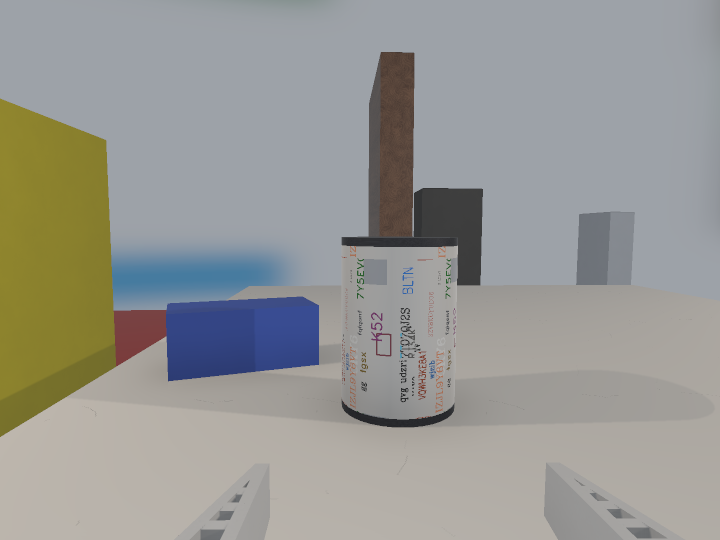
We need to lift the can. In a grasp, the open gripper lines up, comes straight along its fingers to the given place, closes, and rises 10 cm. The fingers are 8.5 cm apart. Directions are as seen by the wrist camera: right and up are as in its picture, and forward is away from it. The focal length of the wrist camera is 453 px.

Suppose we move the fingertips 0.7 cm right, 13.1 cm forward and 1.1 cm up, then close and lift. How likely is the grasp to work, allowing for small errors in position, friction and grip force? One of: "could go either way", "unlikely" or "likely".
unlikely
